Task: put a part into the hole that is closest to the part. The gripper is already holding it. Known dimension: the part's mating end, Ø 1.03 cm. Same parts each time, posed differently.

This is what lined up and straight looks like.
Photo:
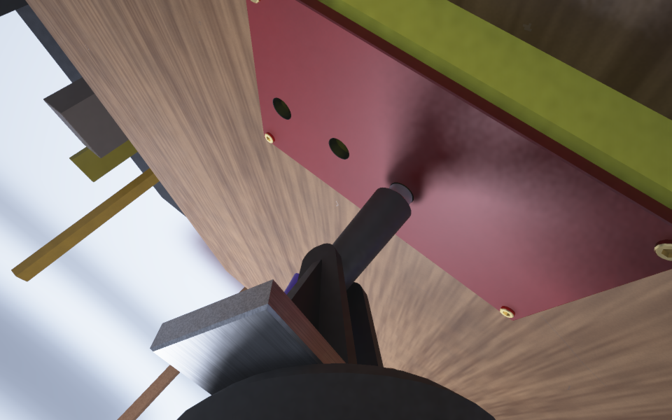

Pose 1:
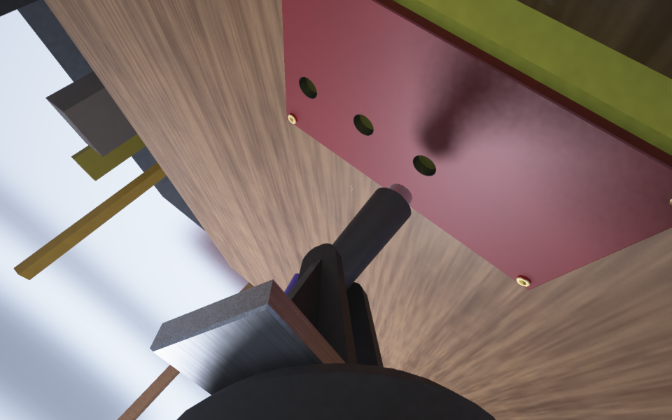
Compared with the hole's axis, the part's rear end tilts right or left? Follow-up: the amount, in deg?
0°
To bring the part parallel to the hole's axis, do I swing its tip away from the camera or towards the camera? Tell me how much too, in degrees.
0°
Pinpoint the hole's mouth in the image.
(424, 165)
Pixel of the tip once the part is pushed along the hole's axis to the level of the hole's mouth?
(424, 165)

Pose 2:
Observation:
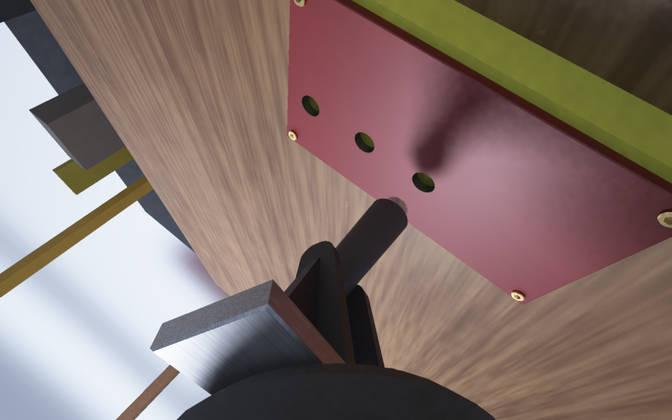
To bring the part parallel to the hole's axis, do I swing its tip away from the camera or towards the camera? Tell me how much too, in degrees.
Towards, 7°
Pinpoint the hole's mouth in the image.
(423, 182)
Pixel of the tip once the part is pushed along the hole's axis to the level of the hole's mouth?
(416, 182)

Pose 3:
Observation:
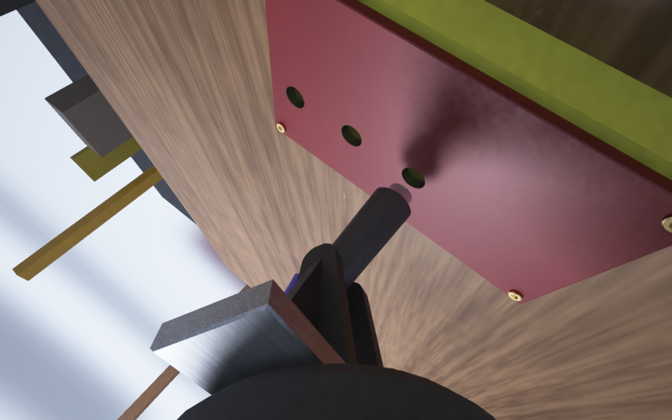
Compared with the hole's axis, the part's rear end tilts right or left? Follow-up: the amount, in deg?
0°
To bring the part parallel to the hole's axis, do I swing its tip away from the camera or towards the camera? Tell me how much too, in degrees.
0°
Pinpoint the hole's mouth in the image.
(413, 178)
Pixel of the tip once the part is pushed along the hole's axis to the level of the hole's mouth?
(413, 178)

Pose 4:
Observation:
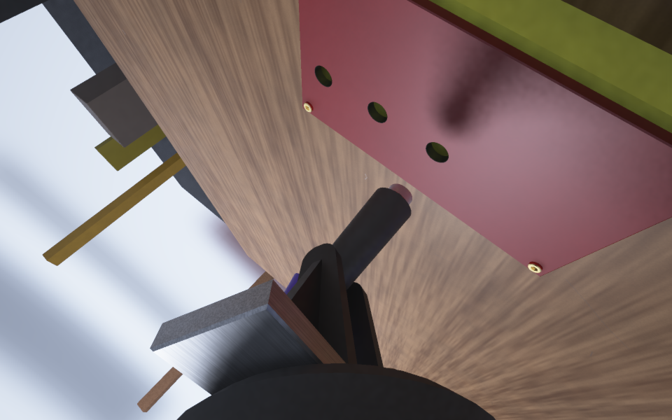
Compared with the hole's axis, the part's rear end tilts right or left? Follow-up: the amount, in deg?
Right, 1°
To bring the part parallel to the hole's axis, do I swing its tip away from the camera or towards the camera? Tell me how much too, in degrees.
Towards, 3°
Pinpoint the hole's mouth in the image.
(436, 152)
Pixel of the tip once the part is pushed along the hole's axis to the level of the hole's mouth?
(436, 152)

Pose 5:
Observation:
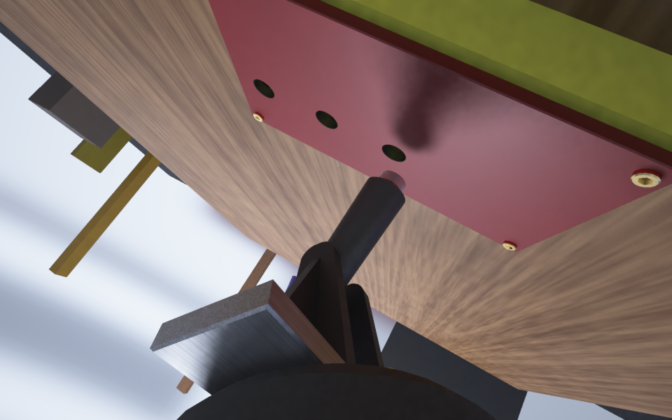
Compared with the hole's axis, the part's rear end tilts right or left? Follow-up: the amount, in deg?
Left, 4°
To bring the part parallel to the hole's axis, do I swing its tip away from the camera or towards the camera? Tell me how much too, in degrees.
Towards, 4°
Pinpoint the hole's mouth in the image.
(393, 153)
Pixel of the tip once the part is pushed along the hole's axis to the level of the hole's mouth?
(408, 154)

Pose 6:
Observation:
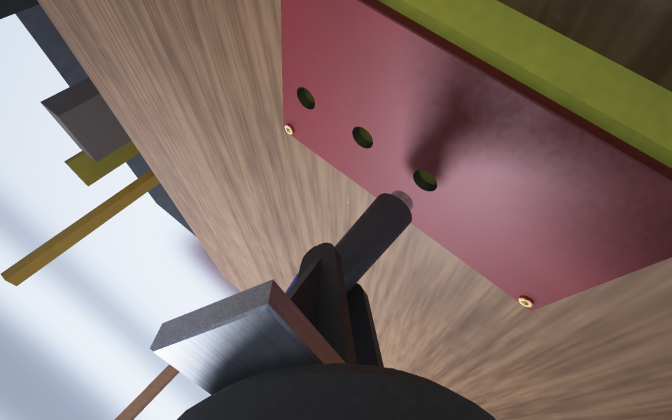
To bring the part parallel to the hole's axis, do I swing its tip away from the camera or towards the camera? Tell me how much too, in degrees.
Towards, 2°
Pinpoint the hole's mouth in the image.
(424, 180)
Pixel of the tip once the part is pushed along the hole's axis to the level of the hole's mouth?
(416, 184)

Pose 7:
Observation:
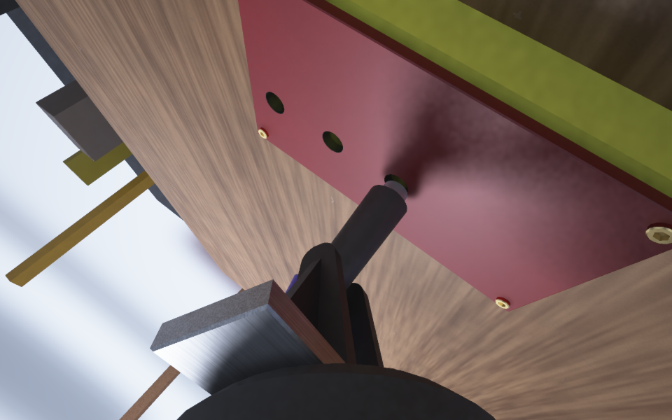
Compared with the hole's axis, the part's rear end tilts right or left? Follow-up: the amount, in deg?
Right, 2°
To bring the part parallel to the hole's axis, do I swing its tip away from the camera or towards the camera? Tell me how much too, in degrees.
Towards, 1°
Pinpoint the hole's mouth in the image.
(395, 185)
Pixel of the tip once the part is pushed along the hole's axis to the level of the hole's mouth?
(397, 188)
